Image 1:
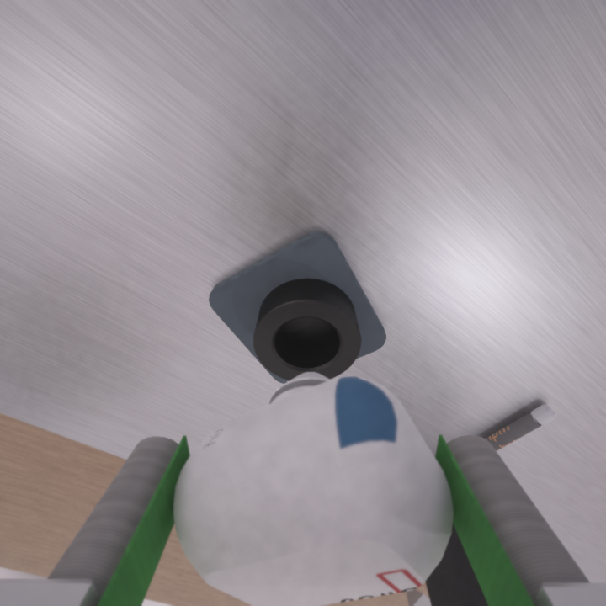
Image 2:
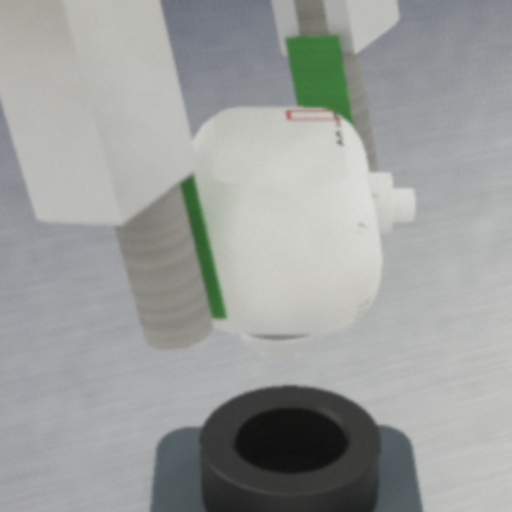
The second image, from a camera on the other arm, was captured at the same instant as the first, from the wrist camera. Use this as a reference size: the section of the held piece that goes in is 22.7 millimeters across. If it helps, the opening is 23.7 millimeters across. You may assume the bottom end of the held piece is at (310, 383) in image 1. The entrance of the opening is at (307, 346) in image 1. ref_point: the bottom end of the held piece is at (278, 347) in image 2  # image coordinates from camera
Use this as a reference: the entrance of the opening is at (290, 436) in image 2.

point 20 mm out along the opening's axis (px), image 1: (307, 389)
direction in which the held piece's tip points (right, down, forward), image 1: [0.01, -0.54, 0.84]
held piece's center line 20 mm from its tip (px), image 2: (278, 262)
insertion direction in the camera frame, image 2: [-0.03, 0.81, 0.58]
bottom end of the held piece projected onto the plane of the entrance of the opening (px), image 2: (278, 428)
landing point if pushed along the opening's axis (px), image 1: (310, 338)

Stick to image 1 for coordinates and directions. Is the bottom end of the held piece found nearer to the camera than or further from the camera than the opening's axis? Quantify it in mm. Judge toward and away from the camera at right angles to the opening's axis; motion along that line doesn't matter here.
nearer, 3.4 mm

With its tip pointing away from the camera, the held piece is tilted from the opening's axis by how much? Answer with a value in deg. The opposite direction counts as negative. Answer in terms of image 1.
0.0

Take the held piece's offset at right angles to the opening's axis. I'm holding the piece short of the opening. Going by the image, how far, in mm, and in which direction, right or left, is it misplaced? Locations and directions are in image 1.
1.1 mm, right
